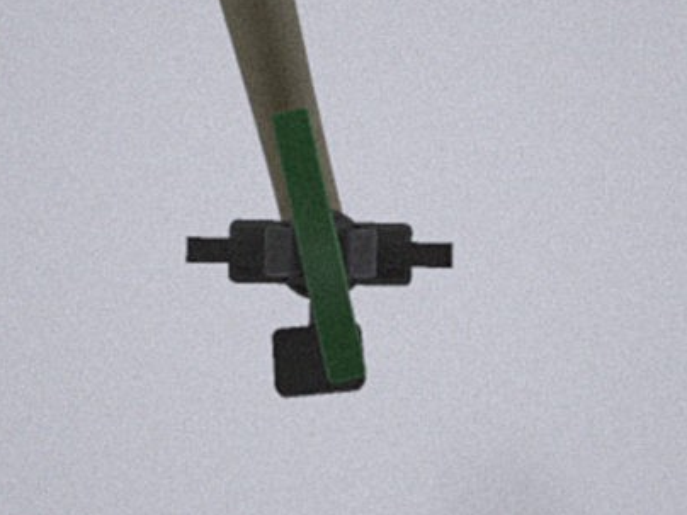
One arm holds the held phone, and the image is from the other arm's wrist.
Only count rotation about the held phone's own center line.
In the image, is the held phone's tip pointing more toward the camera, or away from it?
toward
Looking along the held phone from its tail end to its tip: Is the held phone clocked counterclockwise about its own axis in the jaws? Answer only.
no
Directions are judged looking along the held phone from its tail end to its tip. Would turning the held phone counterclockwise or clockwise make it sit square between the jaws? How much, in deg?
counterclockwise, 14°
